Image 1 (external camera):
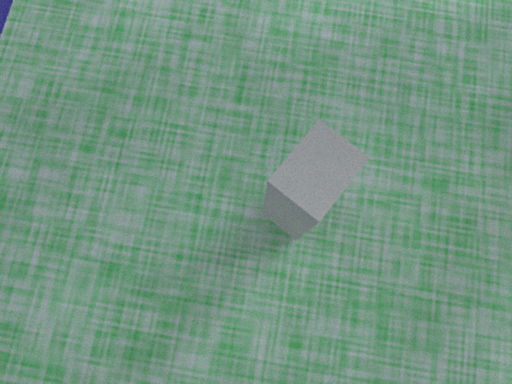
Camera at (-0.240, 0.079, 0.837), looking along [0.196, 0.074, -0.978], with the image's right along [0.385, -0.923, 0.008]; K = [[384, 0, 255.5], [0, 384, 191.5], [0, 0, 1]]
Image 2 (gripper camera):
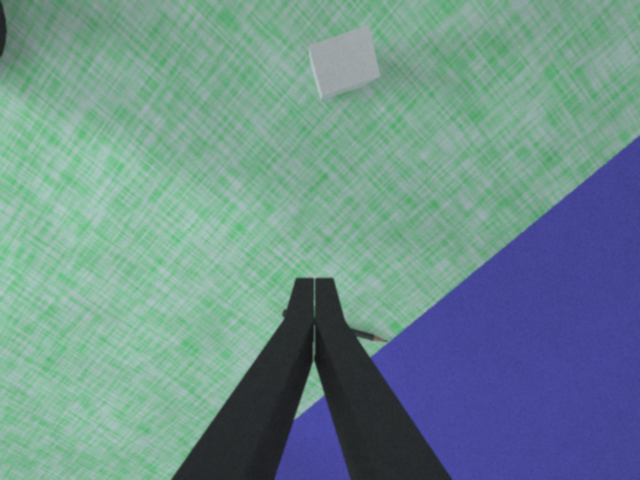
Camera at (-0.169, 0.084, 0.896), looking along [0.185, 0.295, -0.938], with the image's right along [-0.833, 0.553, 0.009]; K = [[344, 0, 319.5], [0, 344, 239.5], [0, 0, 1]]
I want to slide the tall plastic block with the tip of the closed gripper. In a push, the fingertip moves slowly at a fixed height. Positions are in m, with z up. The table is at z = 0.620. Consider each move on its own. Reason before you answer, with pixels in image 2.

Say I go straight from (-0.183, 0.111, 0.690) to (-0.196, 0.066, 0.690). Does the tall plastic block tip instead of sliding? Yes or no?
Center of mass: (340, 69)
Path: (363, 140) to (340, 53)
The push is 0.070 m up, and the edge of the base is 0.012 m past the center of mass.
Tipping takes table friction over about 0.2, and most tables have more.
Answer: Yes

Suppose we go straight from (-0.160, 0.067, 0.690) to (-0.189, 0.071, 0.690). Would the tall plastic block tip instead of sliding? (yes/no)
Center of mass: (340, 69)
Path: (286, 94) to (334, 69)
The push is 0.070 m up, and the edge of the base is 0.017 m past the center of mass.
Tipping takes table friction over about 0.2, and most tables have more.
Answer: yes
